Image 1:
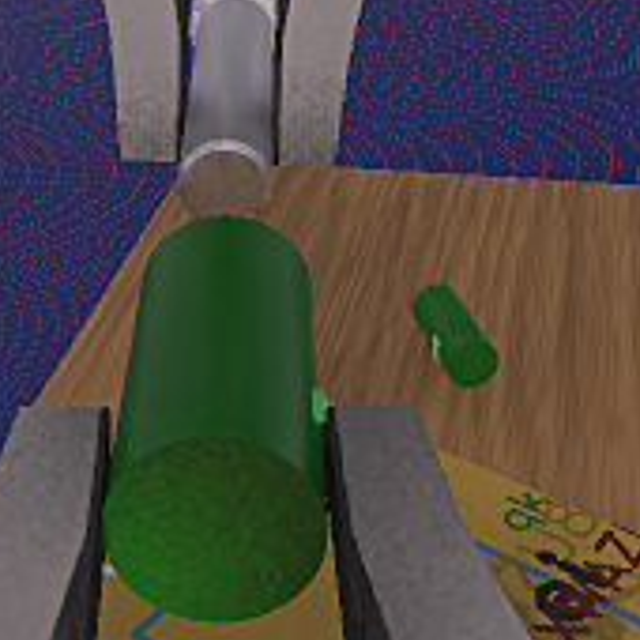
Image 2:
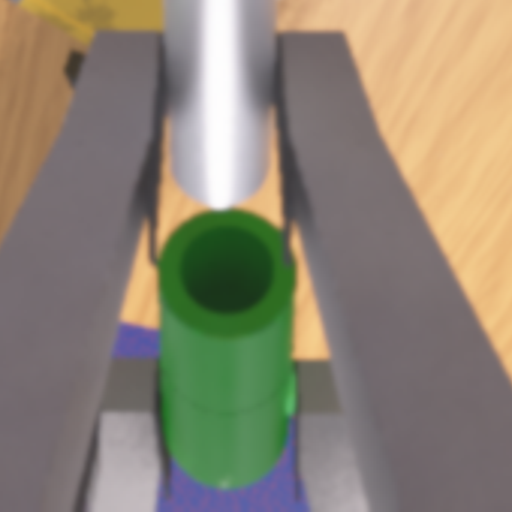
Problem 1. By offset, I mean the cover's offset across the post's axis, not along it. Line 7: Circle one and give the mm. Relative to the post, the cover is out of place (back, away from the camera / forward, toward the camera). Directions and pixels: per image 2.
Back, away from the camera, 1 mm
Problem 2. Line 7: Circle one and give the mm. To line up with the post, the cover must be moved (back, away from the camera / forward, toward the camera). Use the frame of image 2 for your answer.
Forward, toward the camera, 1 mm
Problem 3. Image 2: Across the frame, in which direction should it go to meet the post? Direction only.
left
